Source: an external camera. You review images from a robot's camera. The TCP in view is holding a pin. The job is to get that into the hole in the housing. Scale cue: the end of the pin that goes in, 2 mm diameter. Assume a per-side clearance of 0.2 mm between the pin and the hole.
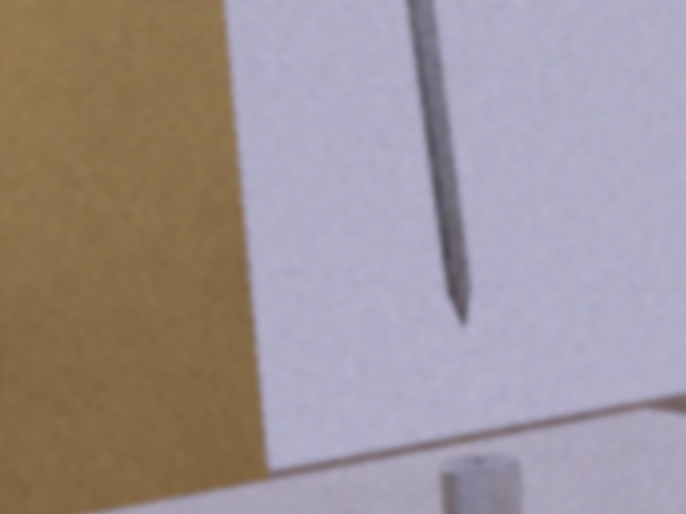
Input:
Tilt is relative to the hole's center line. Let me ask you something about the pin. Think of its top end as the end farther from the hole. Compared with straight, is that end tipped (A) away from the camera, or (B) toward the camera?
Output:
B

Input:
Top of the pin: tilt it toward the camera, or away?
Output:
Away

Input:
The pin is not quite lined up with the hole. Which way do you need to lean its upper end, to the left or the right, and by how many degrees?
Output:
To the right, 3°

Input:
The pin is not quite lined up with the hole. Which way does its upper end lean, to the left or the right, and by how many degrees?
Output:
To the left, 3°

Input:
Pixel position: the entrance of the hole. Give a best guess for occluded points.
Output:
(479, 460)

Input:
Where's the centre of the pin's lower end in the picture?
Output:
(463, 325)

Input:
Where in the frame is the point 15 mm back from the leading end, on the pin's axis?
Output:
(439, 145)

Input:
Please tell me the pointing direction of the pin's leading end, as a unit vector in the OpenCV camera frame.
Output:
[0.06, 0.89, 0.46]

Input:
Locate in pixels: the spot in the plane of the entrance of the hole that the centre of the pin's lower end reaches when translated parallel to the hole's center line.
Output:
(474, 464)

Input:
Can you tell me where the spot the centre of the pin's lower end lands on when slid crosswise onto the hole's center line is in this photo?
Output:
(468, 322)
